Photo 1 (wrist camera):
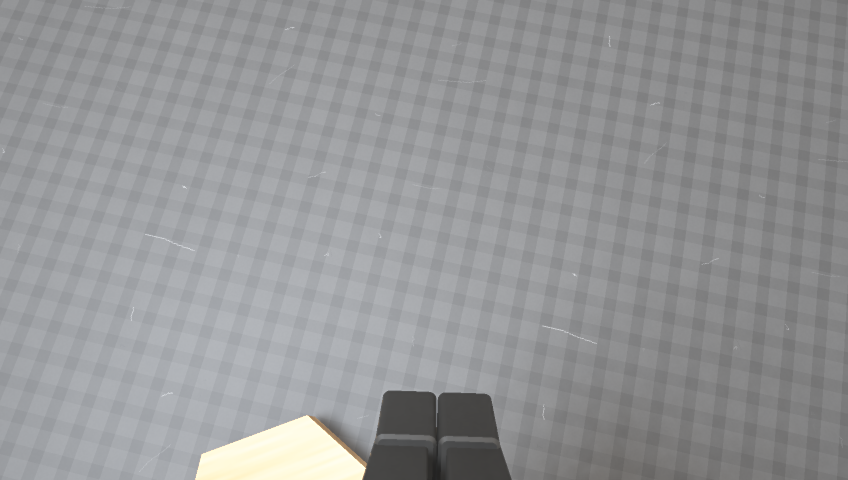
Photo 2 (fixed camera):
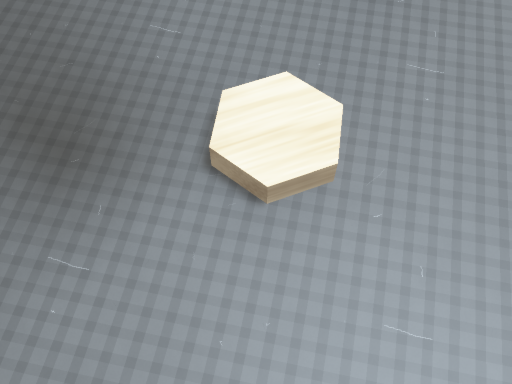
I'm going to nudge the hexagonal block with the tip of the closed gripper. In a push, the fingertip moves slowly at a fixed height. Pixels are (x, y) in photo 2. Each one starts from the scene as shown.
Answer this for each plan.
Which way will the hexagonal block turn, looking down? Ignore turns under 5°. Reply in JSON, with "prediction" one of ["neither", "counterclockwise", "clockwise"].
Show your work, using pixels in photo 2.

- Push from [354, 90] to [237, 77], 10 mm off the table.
Center of mass: [277, 135]
Looking along the push, its line passes 35 mm right of the center of mass.
Pushing on the right turns it counterclockwise.
Answer: {"prediction": "counterclockwise"}

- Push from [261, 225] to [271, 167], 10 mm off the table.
Center of mass: [277, 135]
The line of the push goes through the center of mass.
That leaves almost no lever to turn it.
Answer: {"prediction": "neither"}

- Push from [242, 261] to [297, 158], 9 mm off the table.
Center of mass: [277, 135]
Looking along the push, its line passes 15 mm right of the center of mass.
Pushing on the right turns it counterclockwise.
Answer: {"prediction": "counterclockwise"}

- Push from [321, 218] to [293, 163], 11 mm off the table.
Center of mass: [277, 135]
The line of the push goes through the center of mass.
That leaves almost no lever to turn it.
Answer: {"prediction": "neither"}
